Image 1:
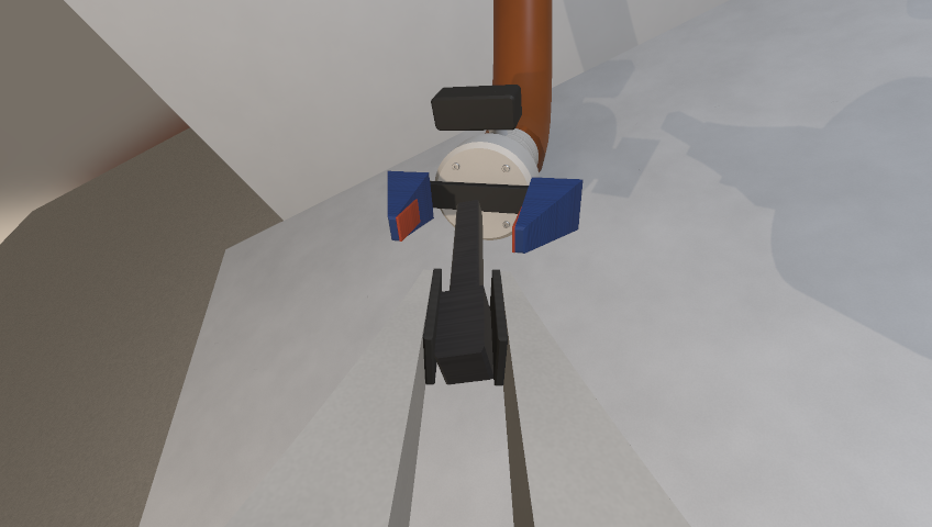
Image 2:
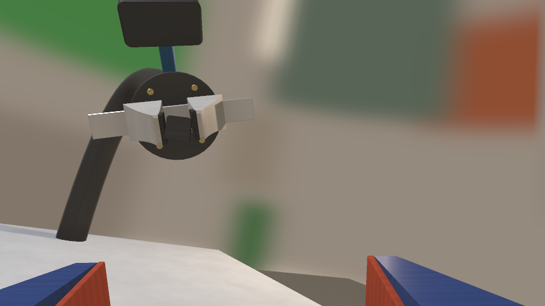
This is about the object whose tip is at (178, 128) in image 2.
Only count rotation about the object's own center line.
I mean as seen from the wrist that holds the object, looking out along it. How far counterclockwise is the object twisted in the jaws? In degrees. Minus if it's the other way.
14

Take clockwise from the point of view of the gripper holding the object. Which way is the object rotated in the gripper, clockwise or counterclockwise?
counterclockwise

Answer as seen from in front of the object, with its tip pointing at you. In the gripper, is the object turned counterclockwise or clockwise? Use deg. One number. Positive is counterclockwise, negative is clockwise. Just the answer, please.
-14
